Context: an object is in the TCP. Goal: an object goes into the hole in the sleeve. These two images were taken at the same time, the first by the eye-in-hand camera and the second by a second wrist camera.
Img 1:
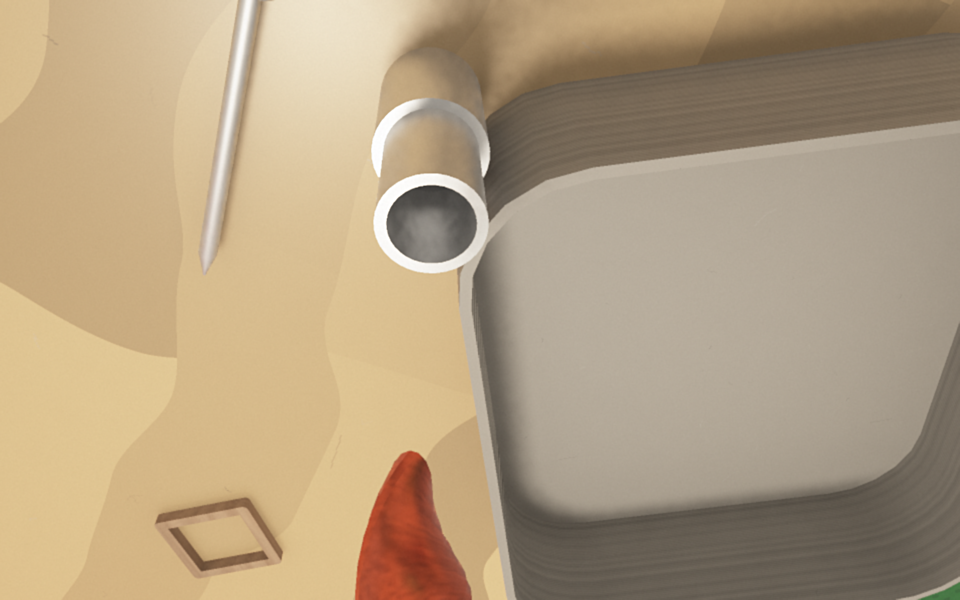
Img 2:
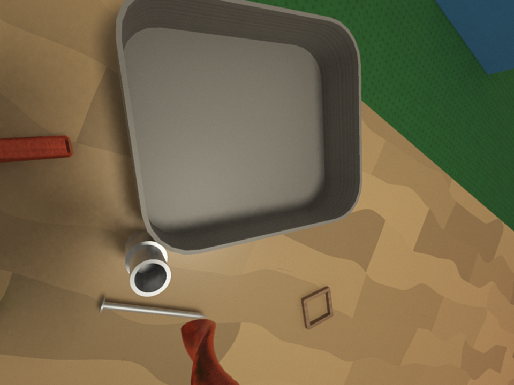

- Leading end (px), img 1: [410, 488]
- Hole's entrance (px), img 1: [431, 225]
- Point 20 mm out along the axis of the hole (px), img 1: [432, 295]
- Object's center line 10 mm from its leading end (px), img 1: [412, 549]
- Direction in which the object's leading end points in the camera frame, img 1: [-0.10, -0.50, 0.86]
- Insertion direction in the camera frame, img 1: [-0.06, -0.59, 0.80]
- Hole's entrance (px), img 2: [151, 278]
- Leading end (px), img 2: [198, 326]
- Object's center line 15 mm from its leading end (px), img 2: [204, 350]
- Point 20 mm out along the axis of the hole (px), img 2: [155, 295]
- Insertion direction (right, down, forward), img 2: [-0.45, -0.11, 0.89]
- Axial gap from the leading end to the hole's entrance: 45 mm
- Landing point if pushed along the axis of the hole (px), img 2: [177, 280]
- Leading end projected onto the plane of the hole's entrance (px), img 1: [415, 288]
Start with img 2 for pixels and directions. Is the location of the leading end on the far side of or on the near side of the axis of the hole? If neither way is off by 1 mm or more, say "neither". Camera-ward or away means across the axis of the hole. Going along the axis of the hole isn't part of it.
Far side
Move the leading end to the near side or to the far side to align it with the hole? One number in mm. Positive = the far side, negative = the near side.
-7
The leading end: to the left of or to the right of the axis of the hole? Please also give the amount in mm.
11 mm right
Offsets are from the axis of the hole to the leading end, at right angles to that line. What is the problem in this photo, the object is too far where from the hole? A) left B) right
B
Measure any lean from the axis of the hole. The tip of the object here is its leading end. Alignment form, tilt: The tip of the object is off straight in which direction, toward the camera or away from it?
The tip is off straight by 4.4° away from the camera.
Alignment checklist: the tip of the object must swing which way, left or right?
left
